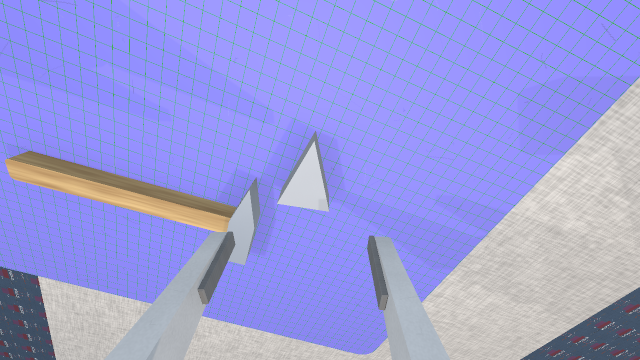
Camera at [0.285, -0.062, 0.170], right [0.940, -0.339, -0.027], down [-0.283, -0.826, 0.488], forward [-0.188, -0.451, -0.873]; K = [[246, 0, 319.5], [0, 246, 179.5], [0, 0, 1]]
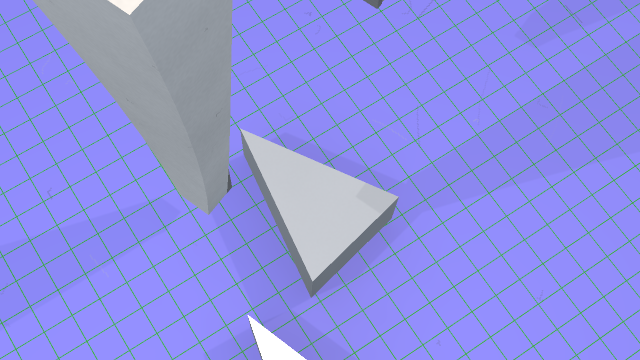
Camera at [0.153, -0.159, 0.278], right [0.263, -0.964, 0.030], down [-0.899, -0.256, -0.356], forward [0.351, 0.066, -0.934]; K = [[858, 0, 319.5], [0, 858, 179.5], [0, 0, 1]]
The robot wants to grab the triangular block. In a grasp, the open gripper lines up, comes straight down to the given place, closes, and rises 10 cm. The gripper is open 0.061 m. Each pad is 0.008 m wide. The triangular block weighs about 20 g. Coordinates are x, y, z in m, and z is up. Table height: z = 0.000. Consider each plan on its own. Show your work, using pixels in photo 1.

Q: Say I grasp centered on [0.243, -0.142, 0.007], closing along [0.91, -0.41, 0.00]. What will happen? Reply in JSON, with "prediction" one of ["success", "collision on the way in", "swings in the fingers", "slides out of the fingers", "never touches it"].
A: Open fingertips: [269, 174] and [349, 181]
Their height above the table: 0.007 m
Way in: clear.
The fingers overlap it by 0.015 m from their tips.
Width at the pads: 0.028 m
Once gripped, the pads press on it about 20° from head-on.
Weight: about 20 g
Center of mass: [307, 179], 0.000 m horizontally from the middle of where it's gripped
The pads can hold that.
Answer: {"prediction": "success"}

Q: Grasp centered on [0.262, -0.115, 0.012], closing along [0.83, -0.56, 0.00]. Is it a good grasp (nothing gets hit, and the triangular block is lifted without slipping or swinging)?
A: Open fingertips: [276, 128] and [364, 150]
Their height above the table: 0.012 m
Way in: clear.
The fingers overlap it by 0.010 m from their tips.
Width at the pads: 0.003 m
Once gripped, the pads press on it about 20° from head-on.
Weight: about 20 g
Center of mass: [307, 179], 0.032 m horizontally from the middle of where it's gripped
The pads can hold that.
Answer: Yes

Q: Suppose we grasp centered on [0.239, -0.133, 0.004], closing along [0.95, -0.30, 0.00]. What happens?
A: Open fingertips: [260, 168] and [340, 166]
Their height above the table: 0.004 m
Way in: clear.
The fingers overlap it by 0.018 m from their tips.
Width at the pads: 0.023 m
Once gripped, the pads press on it about 20° from head-on.
Weight: about 20 g
Center of mass: [307, 179], 0.007 m horizontally from the middle of where it's gripped
The pads can hold that.
Answer: It's held firmly, and lifts cleanly.

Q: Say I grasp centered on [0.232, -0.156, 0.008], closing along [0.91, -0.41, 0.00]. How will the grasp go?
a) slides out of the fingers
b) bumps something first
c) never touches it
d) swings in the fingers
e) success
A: Open fingertips: [263, 193] and [340, 199]
Their height above the table: 0.008 m
Way in: a finger hits the hammer at [251, 205].
Answer: b
